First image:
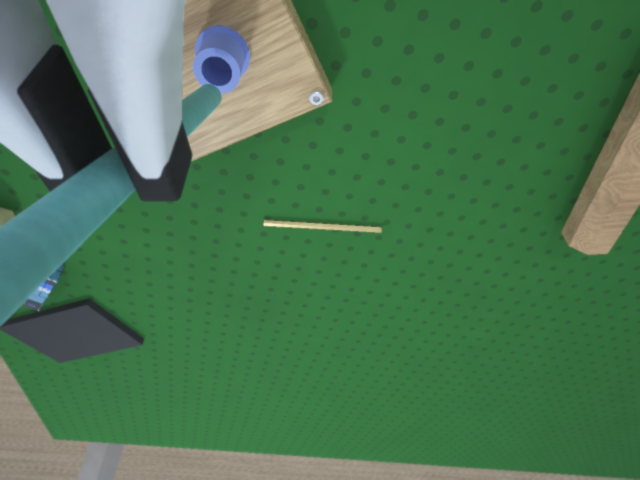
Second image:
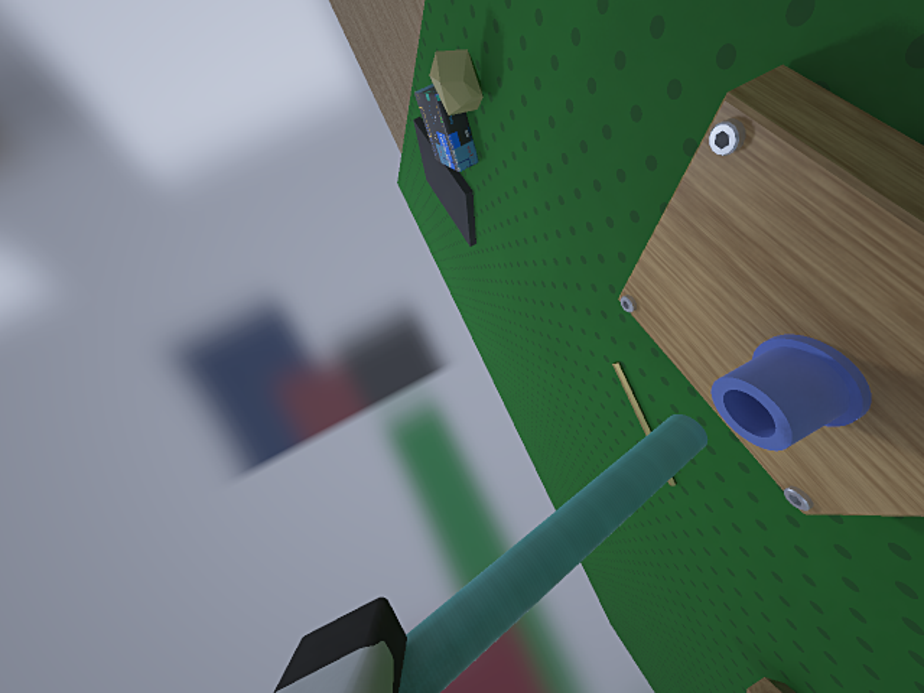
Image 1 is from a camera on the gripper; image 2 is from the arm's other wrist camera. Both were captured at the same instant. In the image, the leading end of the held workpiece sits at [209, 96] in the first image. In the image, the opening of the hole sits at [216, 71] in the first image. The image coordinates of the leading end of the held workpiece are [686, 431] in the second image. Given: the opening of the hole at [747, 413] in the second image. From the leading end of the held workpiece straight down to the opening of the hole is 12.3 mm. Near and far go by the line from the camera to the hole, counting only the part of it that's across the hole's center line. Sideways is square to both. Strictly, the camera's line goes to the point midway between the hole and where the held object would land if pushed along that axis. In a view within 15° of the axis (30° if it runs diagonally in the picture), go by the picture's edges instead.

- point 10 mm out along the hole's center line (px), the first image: [212, 83]
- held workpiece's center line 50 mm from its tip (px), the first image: [167, 132]
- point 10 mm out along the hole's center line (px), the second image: [710, 435]
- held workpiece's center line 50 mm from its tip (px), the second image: [522, 575]
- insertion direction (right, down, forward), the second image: [0.88, -0.46, 0.08]
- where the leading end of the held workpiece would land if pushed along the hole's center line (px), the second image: [730, 405]
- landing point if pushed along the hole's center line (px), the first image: [215, 81]

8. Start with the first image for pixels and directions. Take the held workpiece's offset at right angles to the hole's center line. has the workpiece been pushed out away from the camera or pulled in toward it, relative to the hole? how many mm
pushed out away from the camera, 4 mm

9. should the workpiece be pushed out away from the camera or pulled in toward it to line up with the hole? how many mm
pulled in toward the camera, 4 mm

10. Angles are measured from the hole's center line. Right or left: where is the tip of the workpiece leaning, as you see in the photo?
right

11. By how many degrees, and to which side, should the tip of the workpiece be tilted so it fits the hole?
8° to the left

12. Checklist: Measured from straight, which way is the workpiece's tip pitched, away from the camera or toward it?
The tip is pitched 15° away from the camera.

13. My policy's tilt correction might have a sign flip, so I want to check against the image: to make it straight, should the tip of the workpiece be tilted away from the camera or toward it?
The tip should be tilted toward the camera.

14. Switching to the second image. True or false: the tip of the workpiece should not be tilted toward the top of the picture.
True

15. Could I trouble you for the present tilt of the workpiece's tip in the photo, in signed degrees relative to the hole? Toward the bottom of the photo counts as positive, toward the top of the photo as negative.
-8°
